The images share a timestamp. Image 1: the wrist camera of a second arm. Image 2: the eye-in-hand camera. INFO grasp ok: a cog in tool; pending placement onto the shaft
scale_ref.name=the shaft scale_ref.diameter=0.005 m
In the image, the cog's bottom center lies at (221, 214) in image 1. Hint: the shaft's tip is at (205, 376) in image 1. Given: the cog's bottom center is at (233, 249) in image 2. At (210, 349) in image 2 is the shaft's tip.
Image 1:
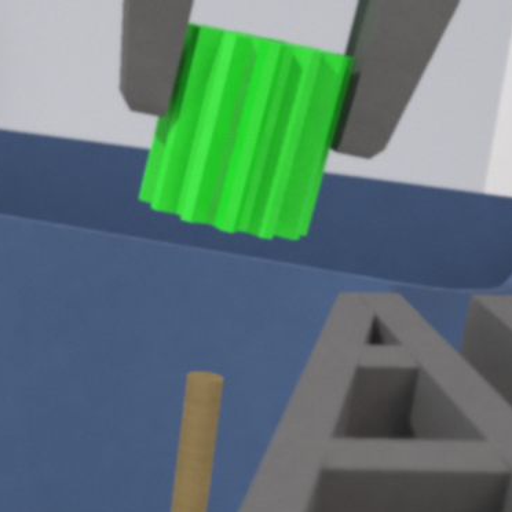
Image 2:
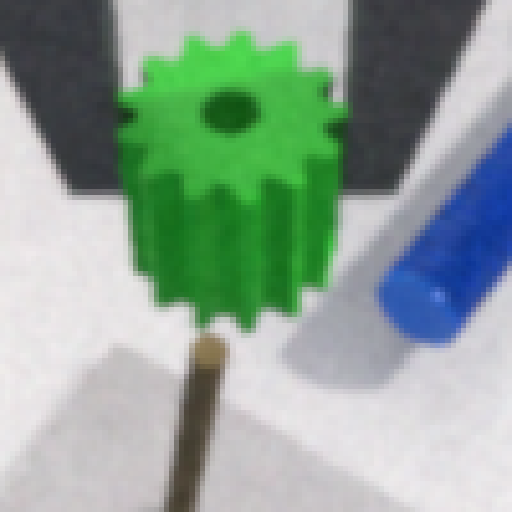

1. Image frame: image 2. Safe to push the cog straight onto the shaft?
No. Swing the cog's upper end 7 degrees right, pivoting on its bottom. Then guide it straight on.
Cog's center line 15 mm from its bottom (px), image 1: (249, 105)
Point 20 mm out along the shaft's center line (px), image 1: (222, 236)
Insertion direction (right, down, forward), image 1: [-0.08, 0.96, 0.26]
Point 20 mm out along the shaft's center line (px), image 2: (226, 262)
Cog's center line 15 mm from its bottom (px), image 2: (232, 165)
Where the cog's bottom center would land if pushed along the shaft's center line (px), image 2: (213, 350)
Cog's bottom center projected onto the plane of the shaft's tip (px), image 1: (201, 376)
